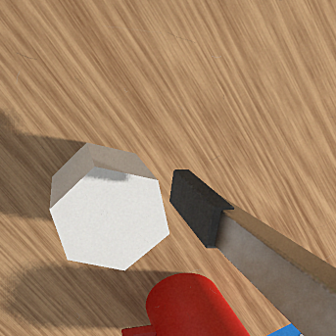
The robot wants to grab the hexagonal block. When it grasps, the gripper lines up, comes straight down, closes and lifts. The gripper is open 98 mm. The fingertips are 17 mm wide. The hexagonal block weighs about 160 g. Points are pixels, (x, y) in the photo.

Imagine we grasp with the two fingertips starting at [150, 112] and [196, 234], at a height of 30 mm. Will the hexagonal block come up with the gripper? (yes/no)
no
